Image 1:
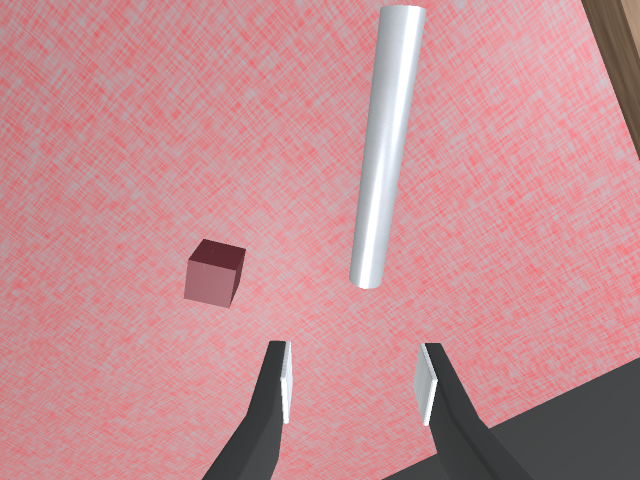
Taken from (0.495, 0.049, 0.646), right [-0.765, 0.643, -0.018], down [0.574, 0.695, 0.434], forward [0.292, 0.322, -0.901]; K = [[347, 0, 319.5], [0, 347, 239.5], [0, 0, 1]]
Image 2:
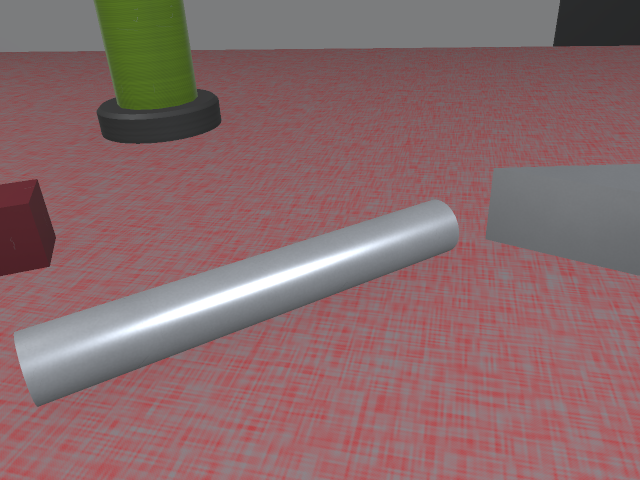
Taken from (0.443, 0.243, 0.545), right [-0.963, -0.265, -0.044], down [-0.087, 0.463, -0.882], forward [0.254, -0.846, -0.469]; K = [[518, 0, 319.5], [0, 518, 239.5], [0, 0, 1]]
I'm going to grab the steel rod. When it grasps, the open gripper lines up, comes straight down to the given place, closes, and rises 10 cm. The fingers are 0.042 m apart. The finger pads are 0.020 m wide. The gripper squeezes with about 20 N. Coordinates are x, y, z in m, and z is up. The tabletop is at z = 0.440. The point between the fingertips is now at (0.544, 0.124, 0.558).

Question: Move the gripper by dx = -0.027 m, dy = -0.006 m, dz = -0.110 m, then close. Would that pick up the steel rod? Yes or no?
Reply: Yes
